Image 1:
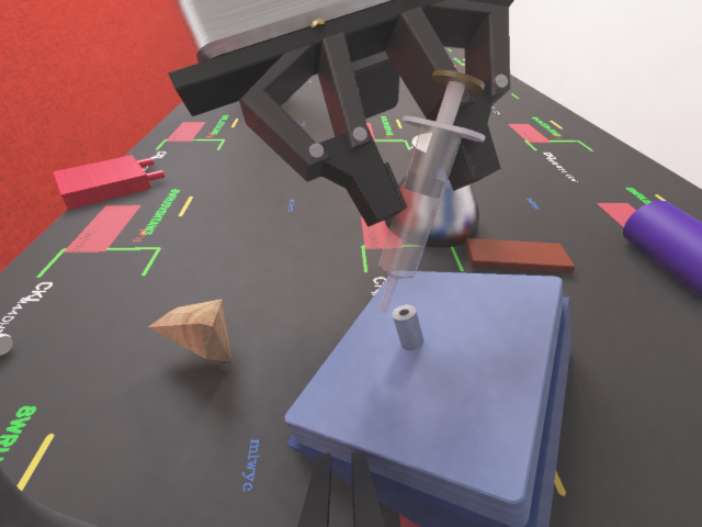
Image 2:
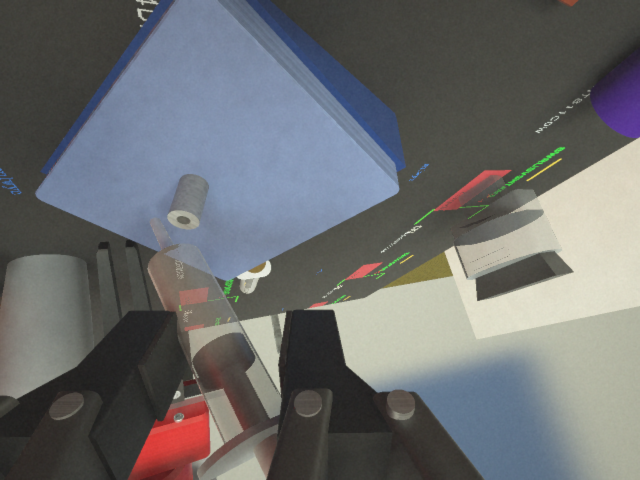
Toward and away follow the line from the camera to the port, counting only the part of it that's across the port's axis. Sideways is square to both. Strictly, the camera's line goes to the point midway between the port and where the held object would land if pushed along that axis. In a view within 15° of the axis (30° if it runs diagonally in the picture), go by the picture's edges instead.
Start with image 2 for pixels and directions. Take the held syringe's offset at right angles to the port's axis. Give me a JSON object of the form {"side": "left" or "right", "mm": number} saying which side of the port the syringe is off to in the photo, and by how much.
{"side": "left", "mm": 7.5}
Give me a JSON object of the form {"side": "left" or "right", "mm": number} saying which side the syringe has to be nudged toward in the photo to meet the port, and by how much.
{"side": "right", "mm": 7.5}
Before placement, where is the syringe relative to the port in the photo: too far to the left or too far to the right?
It's too far to the left.
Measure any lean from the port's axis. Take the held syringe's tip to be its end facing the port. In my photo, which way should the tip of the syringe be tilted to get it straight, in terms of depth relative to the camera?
Toward the camera
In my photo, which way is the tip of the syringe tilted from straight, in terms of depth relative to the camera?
Away from the camera
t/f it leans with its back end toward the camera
true
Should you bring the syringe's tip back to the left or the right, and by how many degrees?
The right, 28.7°
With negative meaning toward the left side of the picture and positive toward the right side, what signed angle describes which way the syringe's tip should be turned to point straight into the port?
+28.7°
